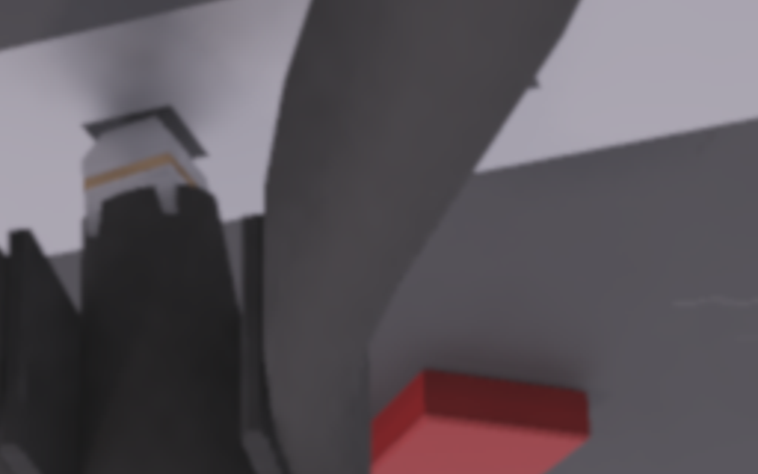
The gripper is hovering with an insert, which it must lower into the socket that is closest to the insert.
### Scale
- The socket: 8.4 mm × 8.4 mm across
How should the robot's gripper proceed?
Swing the insert's tail end 5° to the left and 2° away from the viewer, pivoting on its leading end. Move the insert 1.0 mm away from the viewer. Then push it straight in.
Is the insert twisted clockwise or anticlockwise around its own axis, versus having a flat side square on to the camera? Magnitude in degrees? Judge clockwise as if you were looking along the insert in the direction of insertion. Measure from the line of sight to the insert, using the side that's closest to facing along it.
24° anticlockwise
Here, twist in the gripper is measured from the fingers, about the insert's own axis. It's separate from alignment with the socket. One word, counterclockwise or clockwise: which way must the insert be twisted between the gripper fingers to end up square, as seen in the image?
clockwise
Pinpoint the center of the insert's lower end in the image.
(142, 140)
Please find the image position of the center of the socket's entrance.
(146, 140)
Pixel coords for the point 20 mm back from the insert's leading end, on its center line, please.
(162, 348)
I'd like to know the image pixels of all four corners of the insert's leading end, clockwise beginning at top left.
(102, 133), (156, 116), (182, 146), (129, 163)
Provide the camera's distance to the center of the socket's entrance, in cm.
15.2 cm
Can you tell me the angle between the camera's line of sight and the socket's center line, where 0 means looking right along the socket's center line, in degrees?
58
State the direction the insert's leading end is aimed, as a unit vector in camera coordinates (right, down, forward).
[-0.13, -0.94, 0.31]
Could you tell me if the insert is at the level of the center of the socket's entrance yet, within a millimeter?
yes
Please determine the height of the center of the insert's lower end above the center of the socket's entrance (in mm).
0.6
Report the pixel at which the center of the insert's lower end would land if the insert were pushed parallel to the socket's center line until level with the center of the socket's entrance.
(142, 134)
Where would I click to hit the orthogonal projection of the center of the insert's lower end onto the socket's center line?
(146, 146)
